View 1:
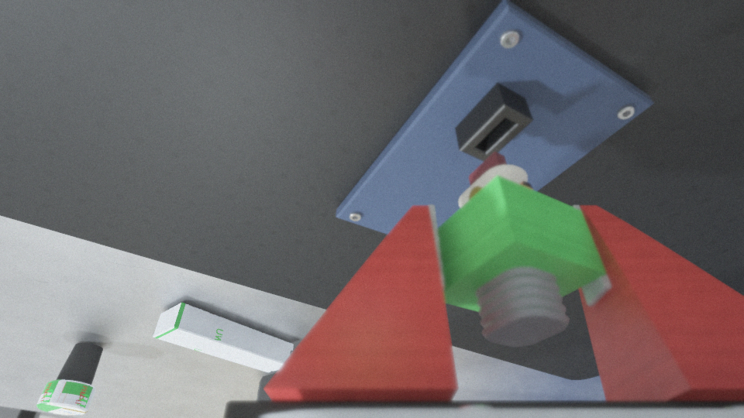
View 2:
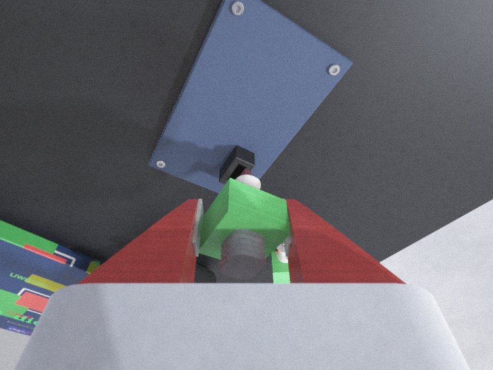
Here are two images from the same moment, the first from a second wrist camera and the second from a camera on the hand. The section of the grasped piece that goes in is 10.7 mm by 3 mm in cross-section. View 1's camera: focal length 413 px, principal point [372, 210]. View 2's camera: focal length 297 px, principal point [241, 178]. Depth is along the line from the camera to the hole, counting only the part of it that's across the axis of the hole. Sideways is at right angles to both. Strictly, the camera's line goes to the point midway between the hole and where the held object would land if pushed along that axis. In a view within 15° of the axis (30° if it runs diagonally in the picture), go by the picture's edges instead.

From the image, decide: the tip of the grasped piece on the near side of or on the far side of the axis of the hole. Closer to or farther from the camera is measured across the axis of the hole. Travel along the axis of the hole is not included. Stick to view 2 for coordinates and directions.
Near side
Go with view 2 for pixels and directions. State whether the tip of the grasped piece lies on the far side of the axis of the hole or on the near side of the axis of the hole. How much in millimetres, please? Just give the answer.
4.1 mm to the near side
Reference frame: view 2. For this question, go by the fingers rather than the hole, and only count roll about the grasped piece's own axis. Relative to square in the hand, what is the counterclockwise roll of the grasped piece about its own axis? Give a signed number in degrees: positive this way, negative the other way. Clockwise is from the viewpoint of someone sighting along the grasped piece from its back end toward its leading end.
-28
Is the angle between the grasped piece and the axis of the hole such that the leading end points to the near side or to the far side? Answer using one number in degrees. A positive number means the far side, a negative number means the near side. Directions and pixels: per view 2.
0
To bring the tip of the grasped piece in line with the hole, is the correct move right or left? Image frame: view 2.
Left
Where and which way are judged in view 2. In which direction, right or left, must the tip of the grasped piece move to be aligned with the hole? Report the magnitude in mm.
2.8 mm left
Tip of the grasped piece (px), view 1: [485, 165]
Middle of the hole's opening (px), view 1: [495, 136]
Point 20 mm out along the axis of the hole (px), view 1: [510, 192]
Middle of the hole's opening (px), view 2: [236, 174]
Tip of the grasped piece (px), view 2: [242, 177]
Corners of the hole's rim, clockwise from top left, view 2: [238, 164], [246, 167], [234, 183], [227, 180]
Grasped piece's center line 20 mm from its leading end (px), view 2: [242, 210]
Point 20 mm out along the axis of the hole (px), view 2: [235, 204]
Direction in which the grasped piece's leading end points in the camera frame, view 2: [0.00, -0.66, 0.75]
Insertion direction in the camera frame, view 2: [0.00, -0.66, 0.75]
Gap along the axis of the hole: 6.8 mm
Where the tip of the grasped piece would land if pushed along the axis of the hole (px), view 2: [242, 167]
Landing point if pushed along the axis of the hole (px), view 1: [481, 148]
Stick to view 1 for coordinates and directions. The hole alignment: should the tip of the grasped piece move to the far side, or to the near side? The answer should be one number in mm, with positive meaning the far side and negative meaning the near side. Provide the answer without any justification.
-2.7
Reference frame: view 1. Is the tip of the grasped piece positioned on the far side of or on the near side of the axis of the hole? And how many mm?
2.7 mm to the far side
